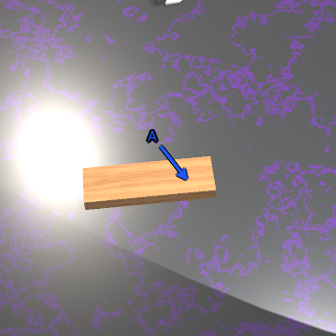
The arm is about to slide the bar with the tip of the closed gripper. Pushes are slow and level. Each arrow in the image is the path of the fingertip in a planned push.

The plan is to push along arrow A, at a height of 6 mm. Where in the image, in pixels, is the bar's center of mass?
(148, 182)

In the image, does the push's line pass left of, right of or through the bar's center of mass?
Right of it

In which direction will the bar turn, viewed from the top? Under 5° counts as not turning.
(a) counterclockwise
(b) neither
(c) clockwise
c
